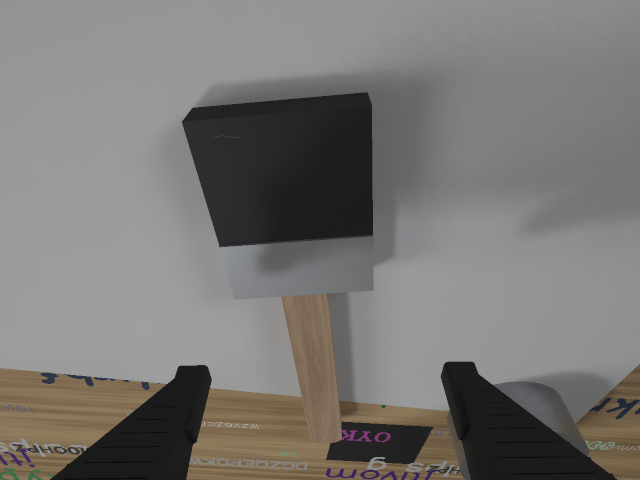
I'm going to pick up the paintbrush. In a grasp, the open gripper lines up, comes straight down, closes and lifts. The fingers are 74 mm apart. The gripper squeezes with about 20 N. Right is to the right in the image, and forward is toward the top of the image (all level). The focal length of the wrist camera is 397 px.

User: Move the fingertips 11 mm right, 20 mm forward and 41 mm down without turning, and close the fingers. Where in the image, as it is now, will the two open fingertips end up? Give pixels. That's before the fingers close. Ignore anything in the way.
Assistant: [254, 245] and [453, 241]

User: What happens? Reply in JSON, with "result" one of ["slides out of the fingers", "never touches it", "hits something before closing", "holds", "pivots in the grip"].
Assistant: {"result": "hits something before closing"}

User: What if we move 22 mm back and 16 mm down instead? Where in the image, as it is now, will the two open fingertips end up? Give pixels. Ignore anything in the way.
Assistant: [229, 371] and [420, 368]

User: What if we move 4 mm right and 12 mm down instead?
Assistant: [230, 342] and [446, 339]

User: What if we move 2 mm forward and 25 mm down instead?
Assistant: [223, 310] and [426, 307]

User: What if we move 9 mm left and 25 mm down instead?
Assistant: [201, 314] and [401, 311]

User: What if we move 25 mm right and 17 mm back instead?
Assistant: [290, 401] and [505, 398]

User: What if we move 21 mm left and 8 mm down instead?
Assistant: [151, 352] and [372, 349]
